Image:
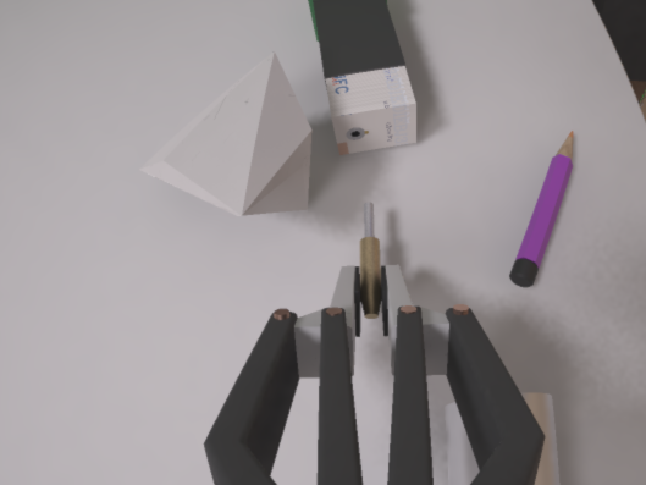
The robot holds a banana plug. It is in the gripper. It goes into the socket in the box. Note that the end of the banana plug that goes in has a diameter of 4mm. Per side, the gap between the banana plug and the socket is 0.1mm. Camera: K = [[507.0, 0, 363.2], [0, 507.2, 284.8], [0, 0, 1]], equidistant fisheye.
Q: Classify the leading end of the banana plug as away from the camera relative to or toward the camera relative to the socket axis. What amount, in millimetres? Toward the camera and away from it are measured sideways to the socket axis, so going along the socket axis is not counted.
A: 0.0 mm
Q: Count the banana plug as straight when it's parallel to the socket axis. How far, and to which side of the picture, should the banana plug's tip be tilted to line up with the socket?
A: 7° to the left
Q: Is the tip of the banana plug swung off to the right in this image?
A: Yes.
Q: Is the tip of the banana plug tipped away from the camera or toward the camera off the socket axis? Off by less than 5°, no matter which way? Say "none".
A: none
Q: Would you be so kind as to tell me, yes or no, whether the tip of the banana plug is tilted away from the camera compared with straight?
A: Yes
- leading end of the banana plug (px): [368, 203]
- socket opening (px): [355, 133]
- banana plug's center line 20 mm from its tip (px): [369, 246]
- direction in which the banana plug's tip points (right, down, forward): [-0.02, -0.90, 0.43]
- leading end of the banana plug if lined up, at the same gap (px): [368, 203]
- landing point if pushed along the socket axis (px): [355, 133]
